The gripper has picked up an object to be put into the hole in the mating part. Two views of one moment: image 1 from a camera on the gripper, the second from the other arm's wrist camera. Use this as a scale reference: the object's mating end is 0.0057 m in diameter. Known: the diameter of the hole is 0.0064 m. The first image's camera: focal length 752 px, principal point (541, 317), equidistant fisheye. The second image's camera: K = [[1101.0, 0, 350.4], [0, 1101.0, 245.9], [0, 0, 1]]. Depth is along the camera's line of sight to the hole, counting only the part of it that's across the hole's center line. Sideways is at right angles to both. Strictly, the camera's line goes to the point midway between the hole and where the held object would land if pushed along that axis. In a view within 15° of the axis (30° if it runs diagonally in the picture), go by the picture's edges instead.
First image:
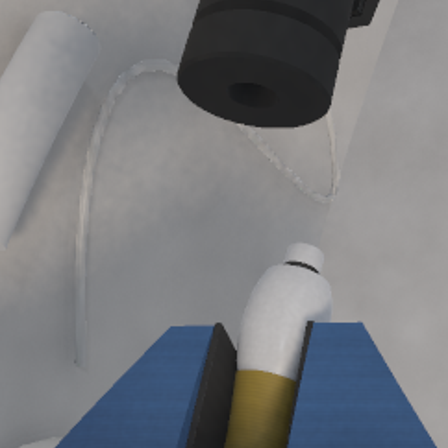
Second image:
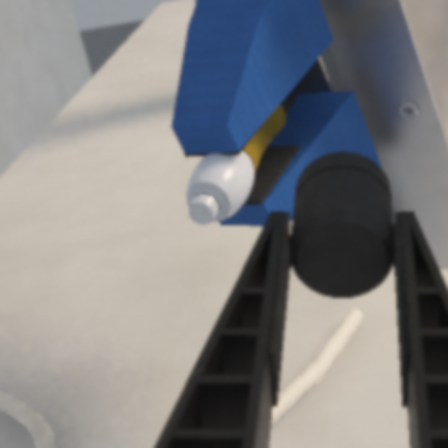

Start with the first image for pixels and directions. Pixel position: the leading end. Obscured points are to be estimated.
(306, 251)
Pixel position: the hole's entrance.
(252, 95)
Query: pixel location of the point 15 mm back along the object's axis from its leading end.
(281, 343)
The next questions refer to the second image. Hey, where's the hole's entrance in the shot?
(343, 193)
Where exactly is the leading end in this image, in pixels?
(200, 213)
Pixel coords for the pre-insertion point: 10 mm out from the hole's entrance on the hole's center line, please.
(343, 169)
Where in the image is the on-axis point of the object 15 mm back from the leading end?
(223, 178)
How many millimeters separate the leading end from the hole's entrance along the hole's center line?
9.8 mm
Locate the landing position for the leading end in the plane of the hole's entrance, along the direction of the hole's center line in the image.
(194, 238)
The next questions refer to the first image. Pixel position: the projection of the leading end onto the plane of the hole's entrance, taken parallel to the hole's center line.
(316, 191)
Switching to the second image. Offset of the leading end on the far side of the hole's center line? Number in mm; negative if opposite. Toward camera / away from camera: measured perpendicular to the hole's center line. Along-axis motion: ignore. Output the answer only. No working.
14.6
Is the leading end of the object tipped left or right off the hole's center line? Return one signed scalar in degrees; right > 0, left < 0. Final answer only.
-12
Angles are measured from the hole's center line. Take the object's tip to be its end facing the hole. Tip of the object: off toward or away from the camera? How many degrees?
Away, 3°
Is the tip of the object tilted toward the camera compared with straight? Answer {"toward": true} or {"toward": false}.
{"toward": false}
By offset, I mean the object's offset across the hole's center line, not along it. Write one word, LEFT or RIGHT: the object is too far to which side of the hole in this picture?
LEFT
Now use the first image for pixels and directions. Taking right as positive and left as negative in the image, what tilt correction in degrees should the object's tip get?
-7°
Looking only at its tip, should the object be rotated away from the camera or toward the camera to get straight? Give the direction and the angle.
Toward the camera, 11°
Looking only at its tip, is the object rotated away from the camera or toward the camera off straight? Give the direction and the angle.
Away from the camera, 11°
